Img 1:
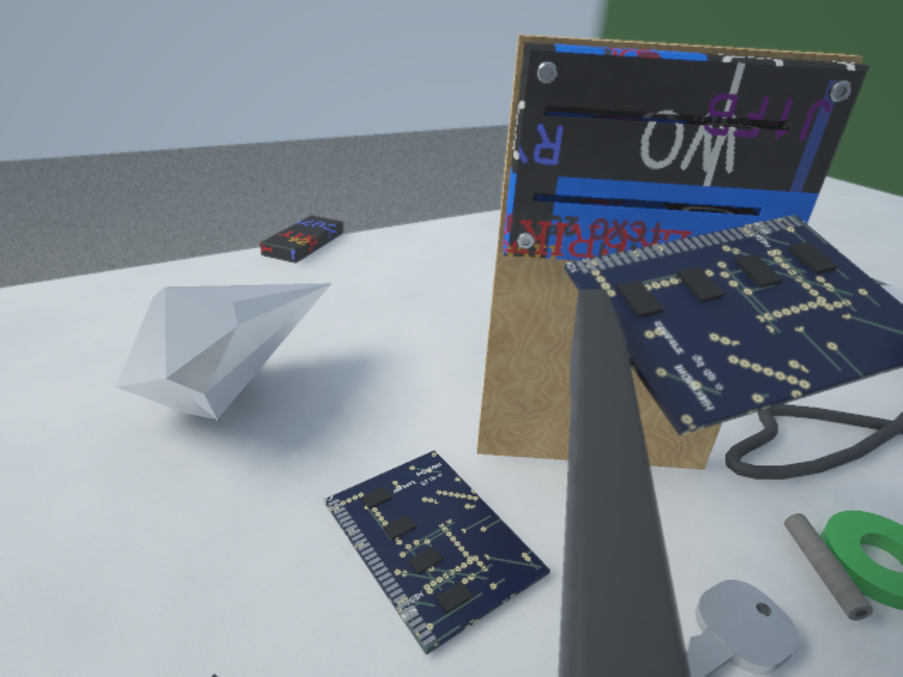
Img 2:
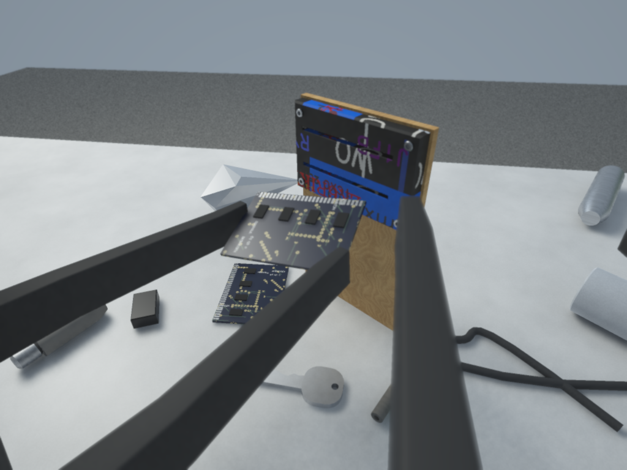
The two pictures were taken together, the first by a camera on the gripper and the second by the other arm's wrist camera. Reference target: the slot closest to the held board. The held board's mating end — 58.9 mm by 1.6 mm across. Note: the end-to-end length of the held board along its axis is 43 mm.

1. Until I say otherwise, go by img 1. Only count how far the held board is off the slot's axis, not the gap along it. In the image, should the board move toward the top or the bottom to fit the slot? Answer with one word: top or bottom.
bottom
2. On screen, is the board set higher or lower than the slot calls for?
higher
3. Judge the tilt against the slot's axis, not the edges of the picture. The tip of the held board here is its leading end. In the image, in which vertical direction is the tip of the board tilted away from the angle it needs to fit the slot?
Up
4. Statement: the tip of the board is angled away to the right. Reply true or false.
false
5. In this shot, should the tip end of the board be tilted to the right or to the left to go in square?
It should be tilted to the right.
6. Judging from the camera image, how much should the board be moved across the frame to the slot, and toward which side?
1 mm toward the left
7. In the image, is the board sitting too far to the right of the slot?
Yes
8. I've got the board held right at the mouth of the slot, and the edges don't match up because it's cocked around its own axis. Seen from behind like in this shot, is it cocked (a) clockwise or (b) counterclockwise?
b
